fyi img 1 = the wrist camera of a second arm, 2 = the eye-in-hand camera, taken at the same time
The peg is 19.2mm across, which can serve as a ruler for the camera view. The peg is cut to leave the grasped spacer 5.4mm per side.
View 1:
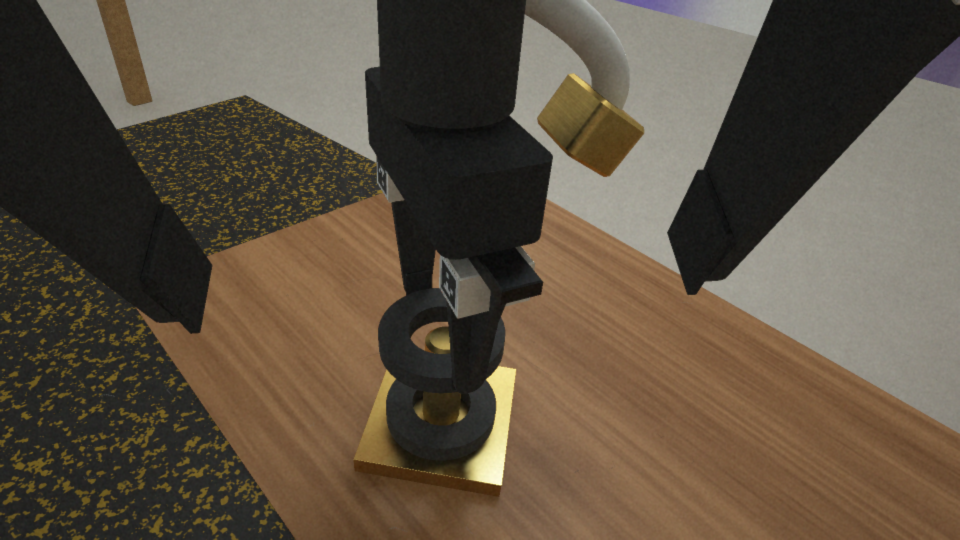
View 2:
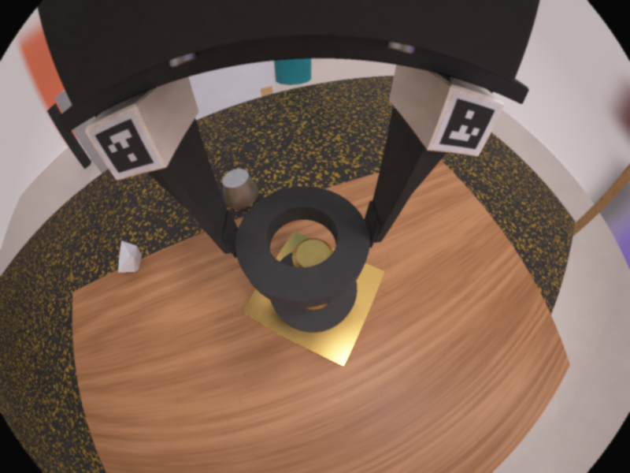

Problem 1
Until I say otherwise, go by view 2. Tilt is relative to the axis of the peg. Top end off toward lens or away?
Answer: away
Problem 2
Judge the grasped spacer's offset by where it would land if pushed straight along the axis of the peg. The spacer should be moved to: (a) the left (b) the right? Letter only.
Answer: b
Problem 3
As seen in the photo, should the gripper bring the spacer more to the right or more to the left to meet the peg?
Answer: It should bring it more to the right.
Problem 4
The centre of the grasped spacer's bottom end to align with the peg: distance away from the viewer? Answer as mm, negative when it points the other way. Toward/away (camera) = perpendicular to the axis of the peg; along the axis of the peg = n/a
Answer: -3.5
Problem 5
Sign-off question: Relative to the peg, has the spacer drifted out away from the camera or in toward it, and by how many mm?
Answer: Out away from the camera, 3.5 mm
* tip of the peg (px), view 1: (445, 337)
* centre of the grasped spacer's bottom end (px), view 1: (441, 344)
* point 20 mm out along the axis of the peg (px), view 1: (447, 305)
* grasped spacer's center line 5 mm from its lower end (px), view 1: (442, 336)
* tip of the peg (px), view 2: (313, 254)
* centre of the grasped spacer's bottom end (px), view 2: (302, 246)
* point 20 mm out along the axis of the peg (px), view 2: (313, 229)
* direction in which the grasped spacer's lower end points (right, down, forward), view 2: [-0.01, 0.54, 0.84]
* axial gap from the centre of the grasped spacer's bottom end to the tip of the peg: 1.0 mm
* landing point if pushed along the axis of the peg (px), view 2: (302, 247)
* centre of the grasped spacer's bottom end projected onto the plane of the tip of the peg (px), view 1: (441, 346)
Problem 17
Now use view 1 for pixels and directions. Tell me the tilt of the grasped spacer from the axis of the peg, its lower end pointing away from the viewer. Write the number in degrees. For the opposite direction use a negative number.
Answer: 1
